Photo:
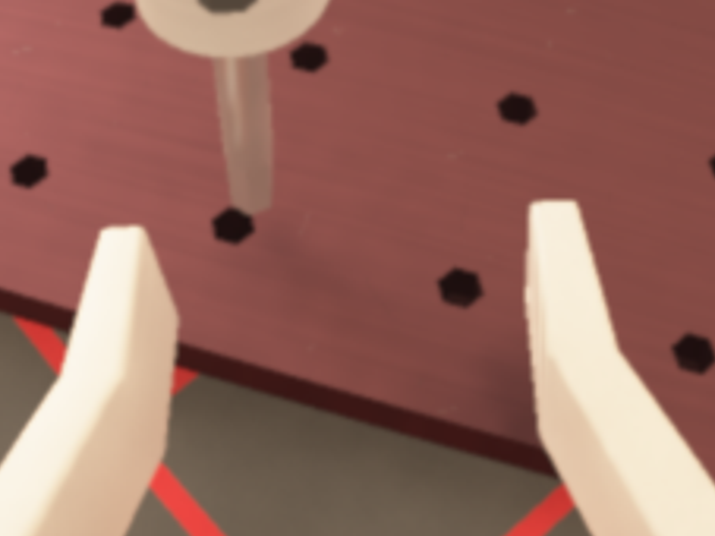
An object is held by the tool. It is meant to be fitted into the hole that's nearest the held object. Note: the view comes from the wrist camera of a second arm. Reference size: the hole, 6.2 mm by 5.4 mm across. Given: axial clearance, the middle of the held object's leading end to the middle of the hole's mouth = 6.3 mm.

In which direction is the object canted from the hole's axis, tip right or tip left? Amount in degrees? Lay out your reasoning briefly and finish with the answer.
Tip at (253, 197)
30 mm back along its center line: (238, 36)
If it were straight, that would be at (227, 37)
The difference has a component of 10.4 px right
At about 9.75 px/mm, that's 10.4 / 9.75 = 1.1 mm
Its upper end leans asin(1.1 / 30) = 2° that way, so its tip points left
=> 2° left
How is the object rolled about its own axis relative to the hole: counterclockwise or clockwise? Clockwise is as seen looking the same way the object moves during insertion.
Clockwise
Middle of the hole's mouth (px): (233, 225)
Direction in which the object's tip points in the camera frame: [-0.04, 0.46, 0.89]
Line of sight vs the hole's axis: 33°
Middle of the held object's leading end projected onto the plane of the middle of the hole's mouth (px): (257, 224)
